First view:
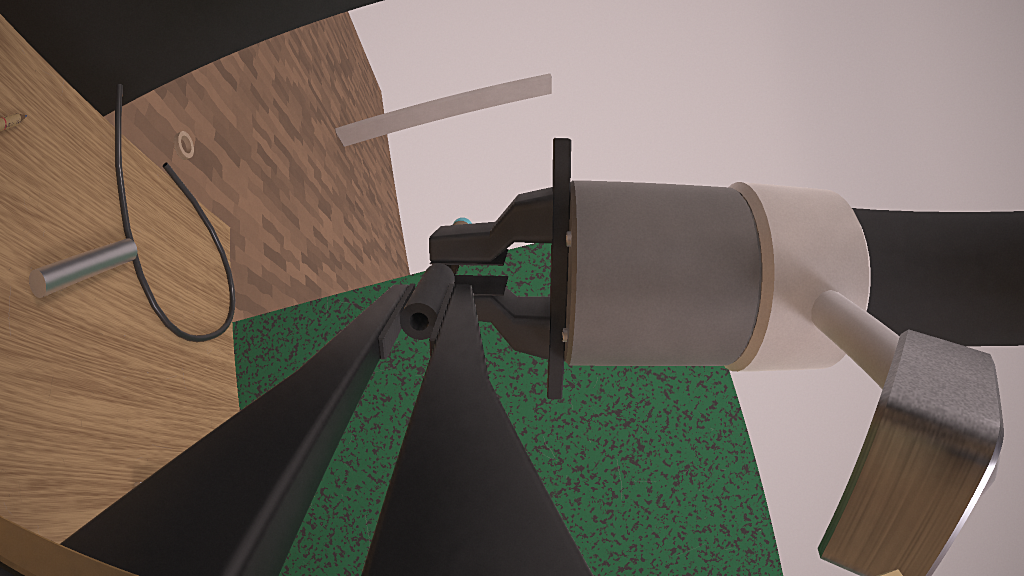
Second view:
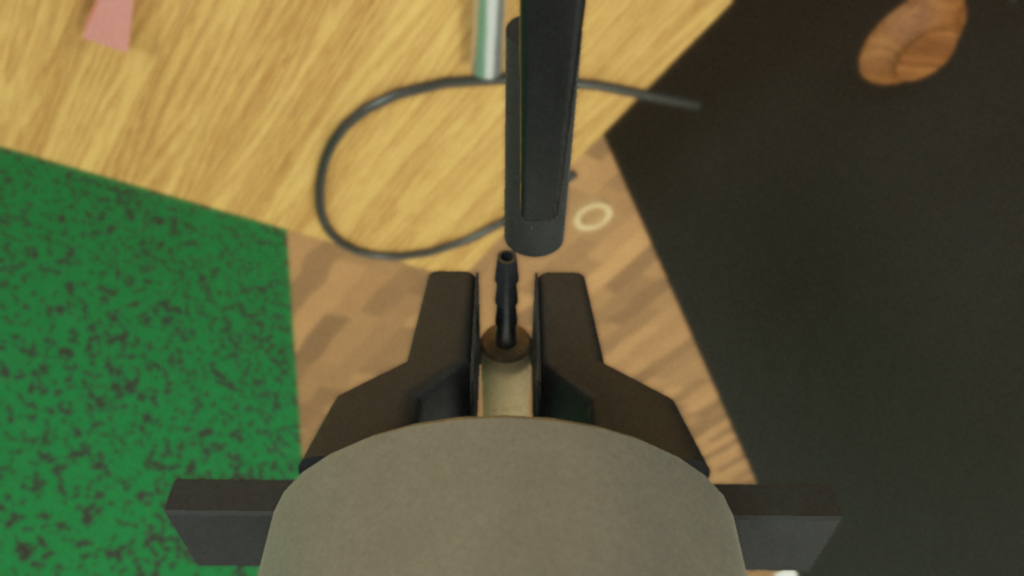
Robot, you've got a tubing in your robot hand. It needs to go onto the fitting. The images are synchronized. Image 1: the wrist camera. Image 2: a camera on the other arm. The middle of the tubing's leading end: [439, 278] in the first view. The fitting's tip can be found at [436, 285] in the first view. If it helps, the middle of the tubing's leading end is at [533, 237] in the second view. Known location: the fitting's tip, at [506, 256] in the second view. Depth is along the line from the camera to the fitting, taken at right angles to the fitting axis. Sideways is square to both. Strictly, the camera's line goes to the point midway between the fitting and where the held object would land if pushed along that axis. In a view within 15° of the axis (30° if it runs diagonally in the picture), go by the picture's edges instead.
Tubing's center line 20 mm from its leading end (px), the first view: [429, 298]
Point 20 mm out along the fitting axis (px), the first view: [427, 305]
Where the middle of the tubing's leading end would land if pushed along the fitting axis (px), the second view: [532, 265]
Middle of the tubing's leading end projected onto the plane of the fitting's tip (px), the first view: [441, 272]
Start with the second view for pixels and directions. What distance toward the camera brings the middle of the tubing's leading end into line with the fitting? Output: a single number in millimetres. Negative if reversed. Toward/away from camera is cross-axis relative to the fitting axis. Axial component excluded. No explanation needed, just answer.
-1.9
